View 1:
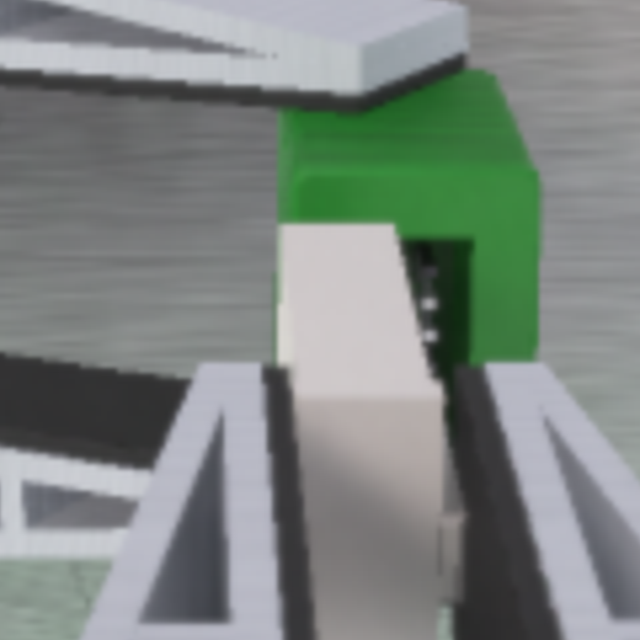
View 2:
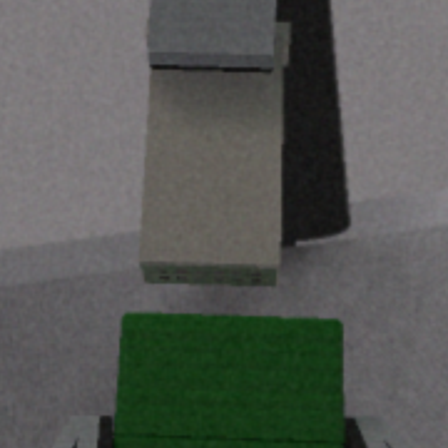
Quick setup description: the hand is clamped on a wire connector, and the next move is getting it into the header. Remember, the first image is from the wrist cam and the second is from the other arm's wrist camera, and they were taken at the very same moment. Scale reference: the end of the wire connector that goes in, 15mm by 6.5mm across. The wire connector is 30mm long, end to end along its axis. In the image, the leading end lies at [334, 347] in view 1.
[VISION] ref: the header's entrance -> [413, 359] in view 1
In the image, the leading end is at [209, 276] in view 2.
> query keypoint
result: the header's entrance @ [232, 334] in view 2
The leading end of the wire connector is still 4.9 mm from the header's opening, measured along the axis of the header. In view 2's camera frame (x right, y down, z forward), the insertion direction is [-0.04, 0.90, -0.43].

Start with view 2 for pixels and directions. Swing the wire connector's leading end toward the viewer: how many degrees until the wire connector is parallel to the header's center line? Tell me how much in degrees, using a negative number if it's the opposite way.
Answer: 0
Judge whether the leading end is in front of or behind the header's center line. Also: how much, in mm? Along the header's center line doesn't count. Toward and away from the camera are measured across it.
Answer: 5.0 mm in front
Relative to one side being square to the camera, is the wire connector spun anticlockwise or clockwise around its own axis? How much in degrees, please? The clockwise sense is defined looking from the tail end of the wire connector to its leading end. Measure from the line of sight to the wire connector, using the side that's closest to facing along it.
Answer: 2 degrees clockwise
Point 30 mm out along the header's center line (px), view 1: [461, 572]
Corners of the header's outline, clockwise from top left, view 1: [359, 236], [473, 236], [467, 482], [354, 482]
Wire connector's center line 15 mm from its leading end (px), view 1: [348, 446]
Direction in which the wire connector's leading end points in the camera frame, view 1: [-0.05, -0.15, 0.99]
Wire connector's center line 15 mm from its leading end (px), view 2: [214, 149]
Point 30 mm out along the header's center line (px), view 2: [239, 91]
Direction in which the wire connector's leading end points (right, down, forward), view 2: [-0.04, 0.90, -0.43]
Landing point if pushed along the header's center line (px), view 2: [208, 320]
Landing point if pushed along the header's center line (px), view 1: [329, 318]
